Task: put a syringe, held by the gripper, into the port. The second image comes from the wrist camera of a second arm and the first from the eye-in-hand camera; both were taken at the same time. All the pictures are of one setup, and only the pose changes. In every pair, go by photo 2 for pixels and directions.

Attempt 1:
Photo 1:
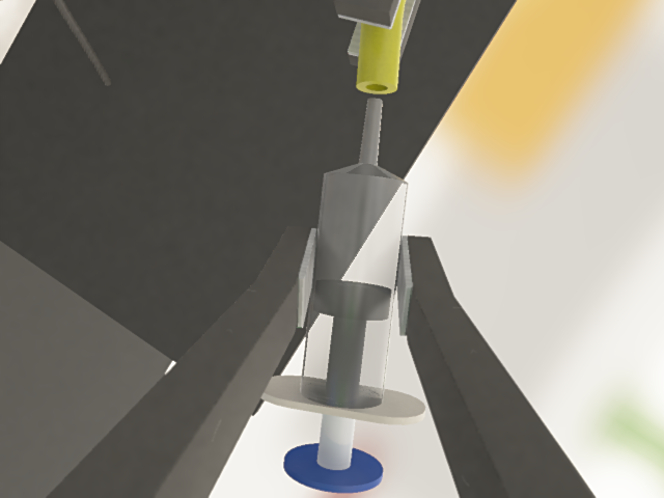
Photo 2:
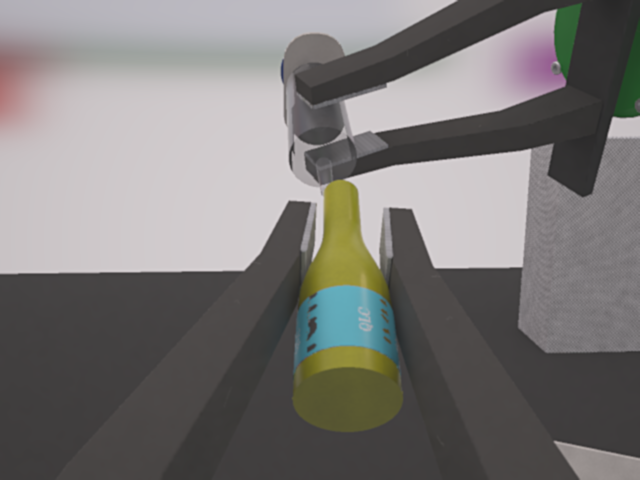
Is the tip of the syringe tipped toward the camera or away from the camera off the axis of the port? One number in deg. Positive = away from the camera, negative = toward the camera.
-2
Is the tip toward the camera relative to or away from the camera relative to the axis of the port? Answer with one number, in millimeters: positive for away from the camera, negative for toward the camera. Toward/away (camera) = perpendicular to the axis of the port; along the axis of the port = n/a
0.3
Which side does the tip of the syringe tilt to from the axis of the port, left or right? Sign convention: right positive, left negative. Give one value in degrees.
4
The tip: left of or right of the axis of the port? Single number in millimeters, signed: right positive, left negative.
-3.3

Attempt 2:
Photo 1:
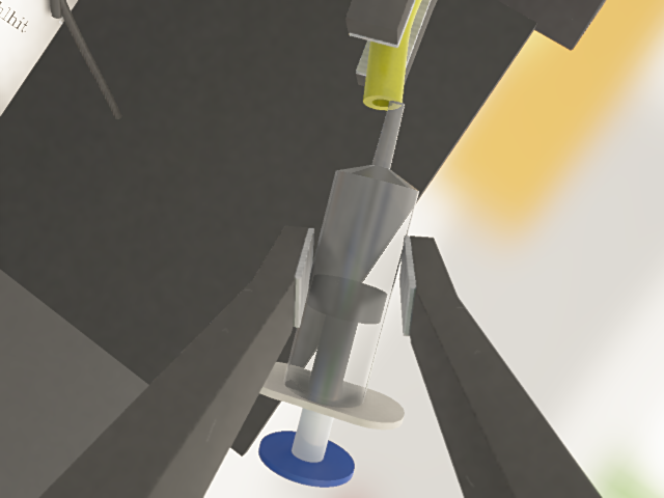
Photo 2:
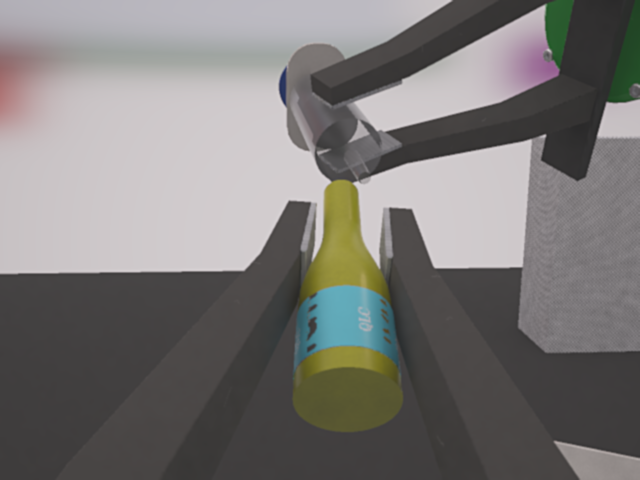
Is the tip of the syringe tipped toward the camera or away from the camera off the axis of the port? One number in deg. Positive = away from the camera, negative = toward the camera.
-8
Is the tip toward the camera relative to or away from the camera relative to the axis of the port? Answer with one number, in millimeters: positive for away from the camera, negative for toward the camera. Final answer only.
-3.0
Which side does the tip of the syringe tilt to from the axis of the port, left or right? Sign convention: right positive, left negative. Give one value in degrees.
12
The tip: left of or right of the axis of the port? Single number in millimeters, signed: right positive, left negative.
5.7

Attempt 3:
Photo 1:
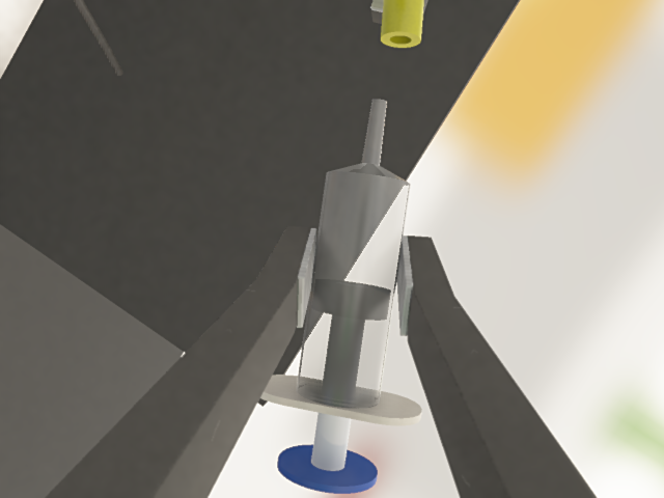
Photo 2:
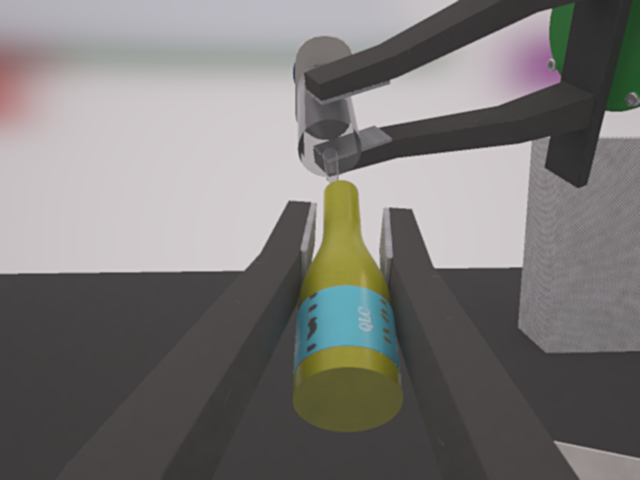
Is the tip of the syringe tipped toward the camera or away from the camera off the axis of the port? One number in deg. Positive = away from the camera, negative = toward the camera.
-4
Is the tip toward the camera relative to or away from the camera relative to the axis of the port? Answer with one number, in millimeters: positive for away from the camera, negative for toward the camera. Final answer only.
3.5
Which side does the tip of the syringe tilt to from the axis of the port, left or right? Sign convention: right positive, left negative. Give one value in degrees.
3
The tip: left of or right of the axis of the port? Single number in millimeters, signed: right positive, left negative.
-2.0
